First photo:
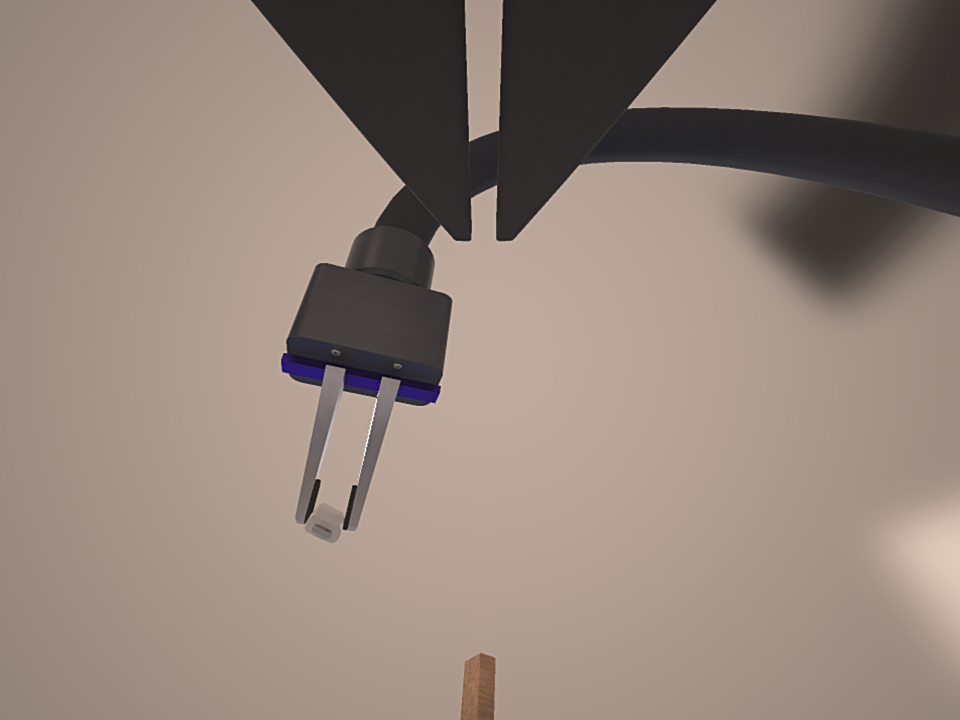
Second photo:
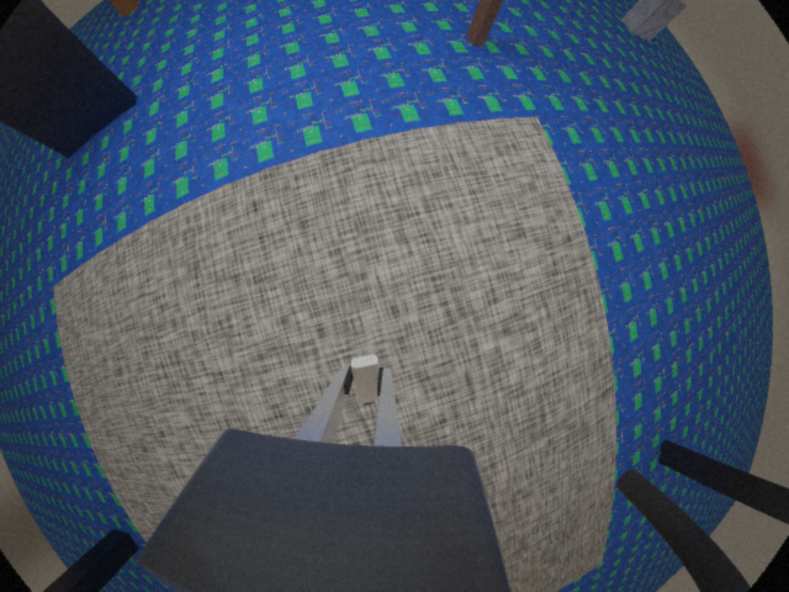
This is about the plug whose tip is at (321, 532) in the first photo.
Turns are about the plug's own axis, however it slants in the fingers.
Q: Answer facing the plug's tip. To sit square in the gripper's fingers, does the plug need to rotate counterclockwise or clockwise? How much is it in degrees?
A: counterclockwise, 17°
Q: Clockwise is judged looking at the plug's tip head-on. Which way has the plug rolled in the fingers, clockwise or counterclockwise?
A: clockwise
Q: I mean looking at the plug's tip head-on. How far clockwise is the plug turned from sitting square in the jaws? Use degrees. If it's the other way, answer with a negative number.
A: 17
